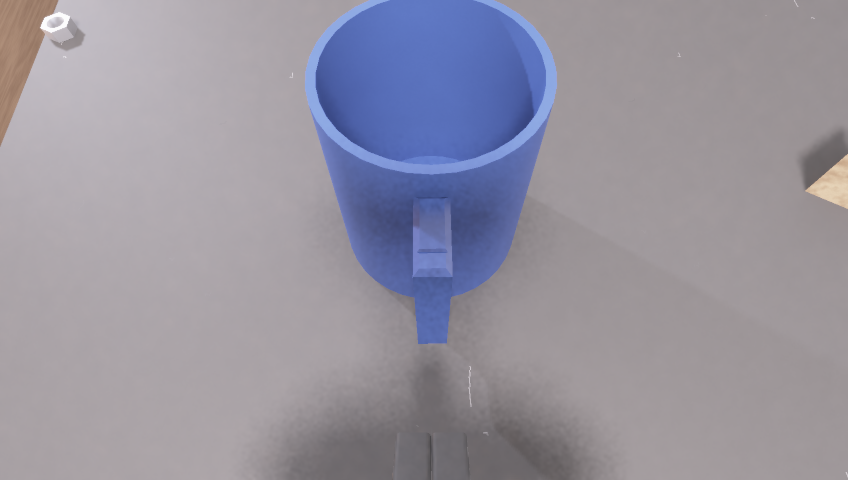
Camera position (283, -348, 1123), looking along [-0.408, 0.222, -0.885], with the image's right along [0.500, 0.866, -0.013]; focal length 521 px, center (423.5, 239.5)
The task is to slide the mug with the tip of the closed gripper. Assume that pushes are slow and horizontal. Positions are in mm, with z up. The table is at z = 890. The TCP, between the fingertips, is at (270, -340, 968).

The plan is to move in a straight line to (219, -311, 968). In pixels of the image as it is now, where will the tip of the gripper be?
(430, 259)

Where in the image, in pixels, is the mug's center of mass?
(430, 183)

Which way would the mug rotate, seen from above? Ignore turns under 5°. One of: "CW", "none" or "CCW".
none
